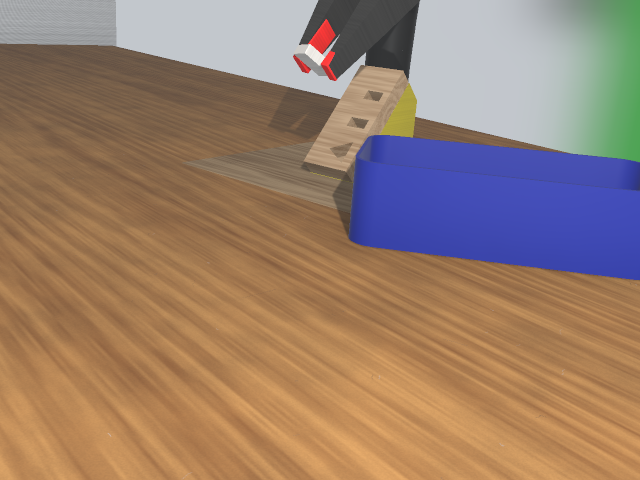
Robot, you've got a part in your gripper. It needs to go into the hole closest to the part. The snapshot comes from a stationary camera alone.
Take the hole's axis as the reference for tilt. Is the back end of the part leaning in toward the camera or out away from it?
away

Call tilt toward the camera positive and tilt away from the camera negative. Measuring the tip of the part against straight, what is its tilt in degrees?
+11°

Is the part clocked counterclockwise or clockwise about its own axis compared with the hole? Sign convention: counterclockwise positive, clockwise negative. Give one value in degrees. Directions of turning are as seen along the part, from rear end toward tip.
-6

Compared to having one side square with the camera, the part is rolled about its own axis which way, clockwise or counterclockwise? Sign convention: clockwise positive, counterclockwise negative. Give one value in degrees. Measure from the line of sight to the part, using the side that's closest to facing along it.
-22

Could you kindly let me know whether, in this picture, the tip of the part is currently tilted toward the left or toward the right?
The tip is tilted toward the right.

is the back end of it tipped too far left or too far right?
left
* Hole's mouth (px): [357, 123]
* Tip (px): [327, 71]
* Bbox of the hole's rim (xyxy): [346, 117, 368, 129]
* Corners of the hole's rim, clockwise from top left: [351, 117], [368, 120], [363, 129], [346, 125]
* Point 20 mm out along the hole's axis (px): [349, 108]
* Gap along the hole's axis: 68 mm
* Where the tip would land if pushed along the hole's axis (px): [356, 123]
